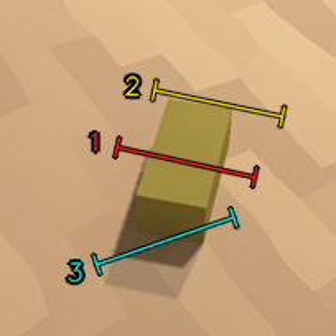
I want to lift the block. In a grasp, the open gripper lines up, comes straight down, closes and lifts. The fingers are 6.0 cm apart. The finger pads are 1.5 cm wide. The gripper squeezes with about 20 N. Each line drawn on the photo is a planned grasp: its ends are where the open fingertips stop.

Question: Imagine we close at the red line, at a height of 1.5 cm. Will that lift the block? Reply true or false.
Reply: true
